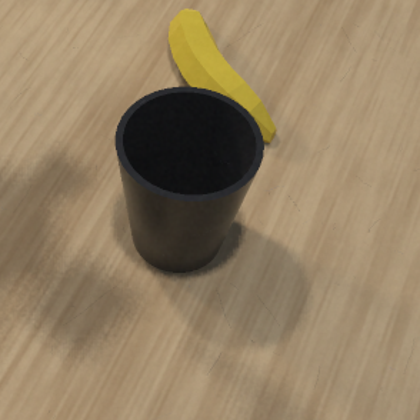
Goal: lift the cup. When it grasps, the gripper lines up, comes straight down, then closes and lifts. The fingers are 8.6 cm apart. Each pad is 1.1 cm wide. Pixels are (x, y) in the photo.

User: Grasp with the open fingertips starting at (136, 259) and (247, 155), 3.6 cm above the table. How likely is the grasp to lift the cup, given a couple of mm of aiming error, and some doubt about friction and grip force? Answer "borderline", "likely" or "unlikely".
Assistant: likely
